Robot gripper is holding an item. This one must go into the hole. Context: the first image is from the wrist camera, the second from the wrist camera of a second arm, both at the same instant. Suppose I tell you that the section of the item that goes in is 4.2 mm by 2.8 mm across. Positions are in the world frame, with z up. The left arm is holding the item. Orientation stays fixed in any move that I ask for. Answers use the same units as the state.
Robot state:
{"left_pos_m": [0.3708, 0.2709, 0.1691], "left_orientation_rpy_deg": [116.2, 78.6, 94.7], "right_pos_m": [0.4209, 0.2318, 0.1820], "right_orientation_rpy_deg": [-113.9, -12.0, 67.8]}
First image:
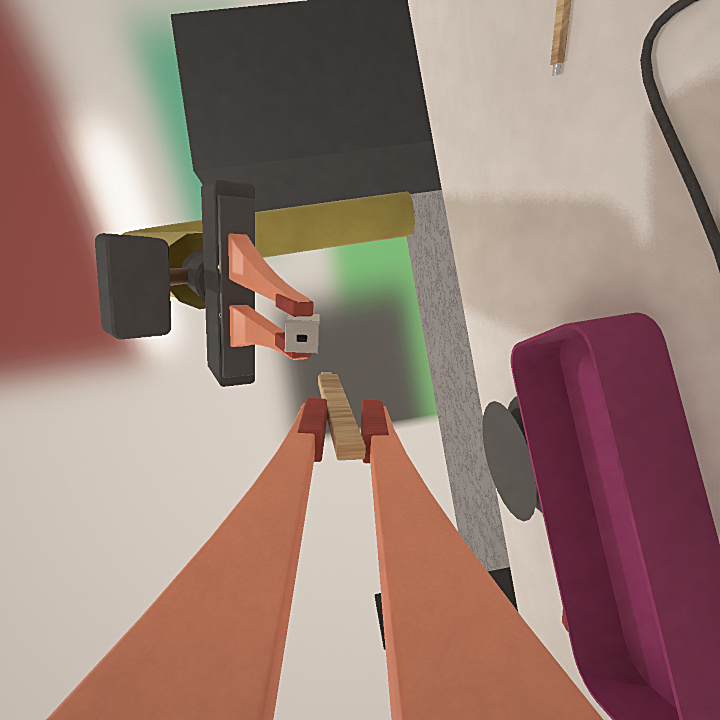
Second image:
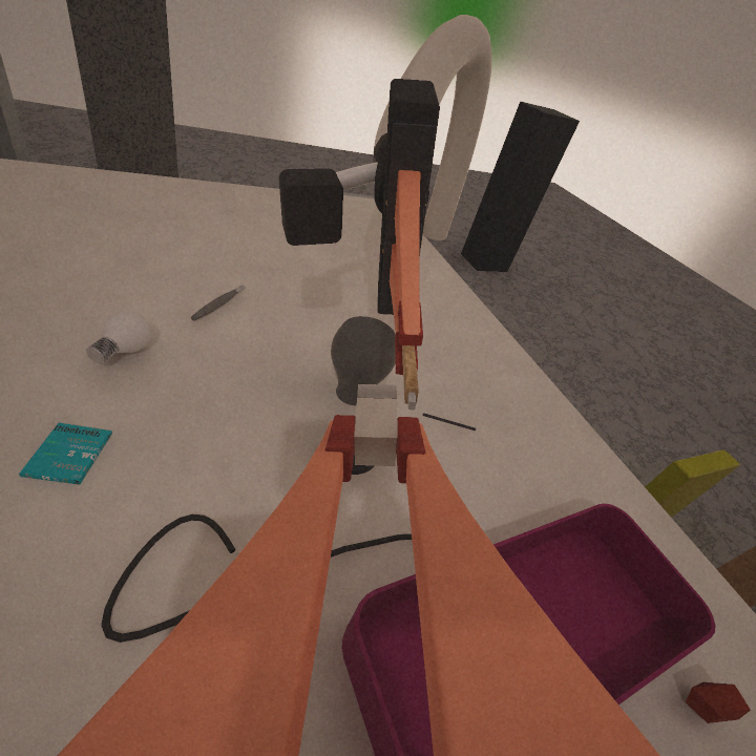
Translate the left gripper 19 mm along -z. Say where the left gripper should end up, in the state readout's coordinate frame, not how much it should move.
[0.3708, 0.2709, 0.1501]
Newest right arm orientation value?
[-113.9, -12.0, 67.8]
